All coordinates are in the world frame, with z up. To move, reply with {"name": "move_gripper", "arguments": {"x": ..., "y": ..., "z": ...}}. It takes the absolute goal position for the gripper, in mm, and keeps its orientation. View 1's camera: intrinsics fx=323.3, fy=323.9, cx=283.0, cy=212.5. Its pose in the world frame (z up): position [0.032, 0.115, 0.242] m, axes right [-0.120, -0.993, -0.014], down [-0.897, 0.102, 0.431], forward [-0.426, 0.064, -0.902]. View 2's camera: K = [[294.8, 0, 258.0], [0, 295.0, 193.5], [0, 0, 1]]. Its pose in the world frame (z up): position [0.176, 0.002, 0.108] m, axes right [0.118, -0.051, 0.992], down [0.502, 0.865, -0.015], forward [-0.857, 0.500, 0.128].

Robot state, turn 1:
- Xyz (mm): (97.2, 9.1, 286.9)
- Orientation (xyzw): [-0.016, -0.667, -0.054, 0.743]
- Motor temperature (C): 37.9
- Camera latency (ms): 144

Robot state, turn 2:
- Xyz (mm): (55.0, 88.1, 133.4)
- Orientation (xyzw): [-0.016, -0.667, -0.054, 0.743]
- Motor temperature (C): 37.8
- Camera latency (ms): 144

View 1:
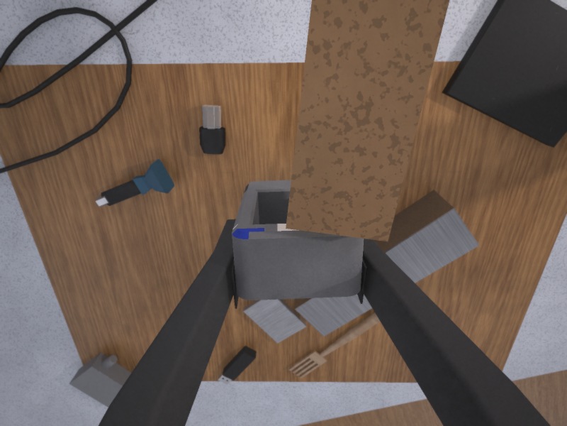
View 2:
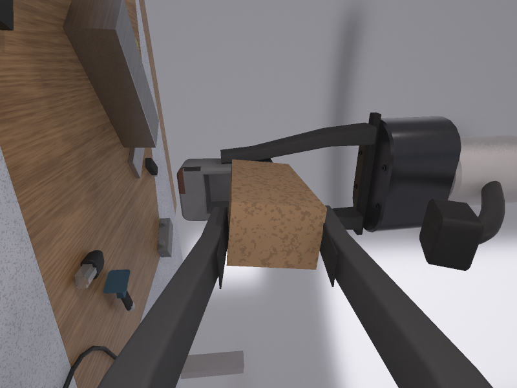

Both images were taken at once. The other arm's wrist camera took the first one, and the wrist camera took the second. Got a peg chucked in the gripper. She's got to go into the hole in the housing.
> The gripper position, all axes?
(55.0, 88.1, 133.4)
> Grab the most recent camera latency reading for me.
144 ms
